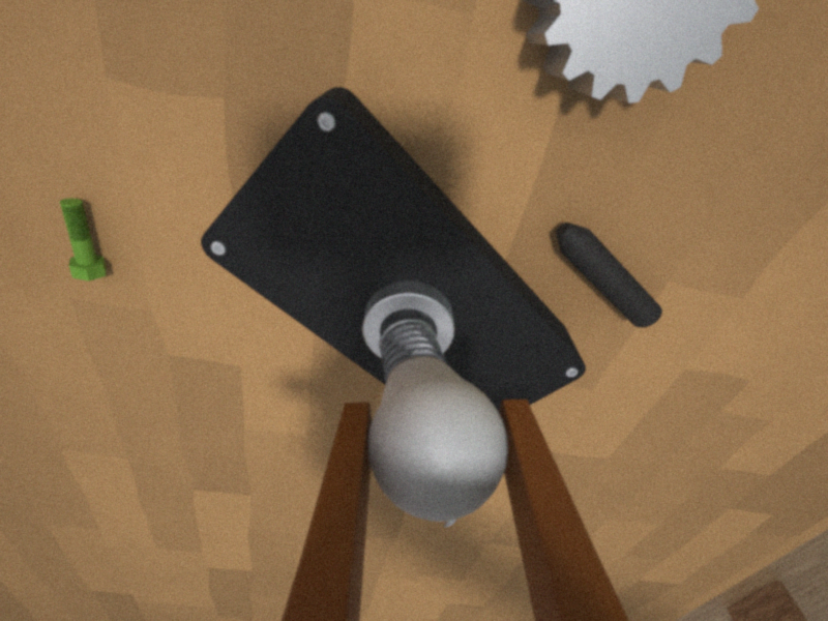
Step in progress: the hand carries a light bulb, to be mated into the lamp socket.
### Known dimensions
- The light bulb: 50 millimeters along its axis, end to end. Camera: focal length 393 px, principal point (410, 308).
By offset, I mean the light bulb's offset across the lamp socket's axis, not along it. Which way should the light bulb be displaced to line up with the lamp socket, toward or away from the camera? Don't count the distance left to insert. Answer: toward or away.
away

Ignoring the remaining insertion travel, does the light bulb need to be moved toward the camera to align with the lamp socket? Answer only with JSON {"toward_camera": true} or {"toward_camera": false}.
{"toward_camera": false}

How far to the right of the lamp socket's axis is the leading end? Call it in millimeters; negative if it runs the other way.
-0.4

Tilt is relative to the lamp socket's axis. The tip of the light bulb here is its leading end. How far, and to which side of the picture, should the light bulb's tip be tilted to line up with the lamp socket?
11° to the right

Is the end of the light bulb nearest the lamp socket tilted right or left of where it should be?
left

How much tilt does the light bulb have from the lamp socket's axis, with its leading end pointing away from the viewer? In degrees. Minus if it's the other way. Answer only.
+1
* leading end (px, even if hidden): (407, 340)
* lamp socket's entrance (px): (408, 332)
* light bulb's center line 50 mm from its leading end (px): (455, 507)
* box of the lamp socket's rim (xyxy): [379, 309, 437, 354]
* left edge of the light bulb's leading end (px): (380, 343)
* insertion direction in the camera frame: [0.01, -0.57, 0.82]
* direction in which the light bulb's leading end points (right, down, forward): [-0.19, -0.56, 0.81]

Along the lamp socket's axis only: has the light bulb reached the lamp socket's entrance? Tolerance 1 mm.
no
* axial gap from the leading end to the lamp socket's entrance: 9.8 mm
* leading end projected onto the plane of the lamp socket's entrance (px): (407, 320)
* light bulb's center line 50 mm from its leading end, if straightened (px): (403, 512)
